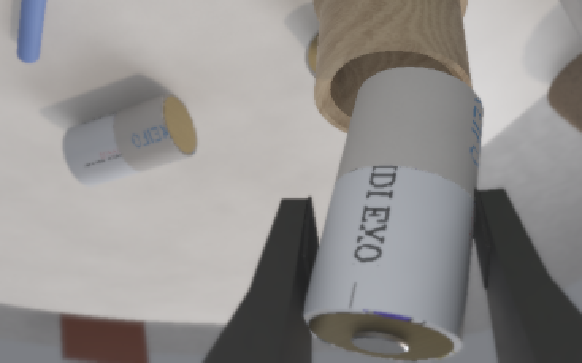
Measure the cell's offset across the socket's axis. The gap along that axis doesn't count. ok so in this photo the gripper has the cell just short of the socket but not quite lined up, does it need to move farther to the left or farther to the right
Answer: farther to the left
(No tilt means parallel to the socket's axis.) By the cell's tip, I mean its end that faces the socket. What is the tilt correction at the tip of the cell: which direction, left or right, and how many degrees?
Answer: Left, 10°
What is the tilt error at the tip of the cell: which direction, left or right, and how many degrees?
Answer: Right, 10°
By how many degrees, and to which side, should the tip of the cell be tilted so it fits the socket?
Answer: 10° to the left
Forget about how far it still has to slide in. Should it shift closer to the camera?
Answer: No
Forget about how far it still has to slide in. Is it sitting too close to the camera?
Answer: Yes
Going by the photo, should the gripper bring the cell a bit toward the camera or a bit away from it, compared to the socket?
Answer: A bit away from the camera, 3.7 mm.
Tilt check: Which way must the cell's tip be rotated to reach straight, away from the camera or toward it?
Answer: The tip must be rotated 2° toward the camera.
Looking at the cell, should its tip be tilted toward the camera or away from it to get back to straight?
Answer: toward
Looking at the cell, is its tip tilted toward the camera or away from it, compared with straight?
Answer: away
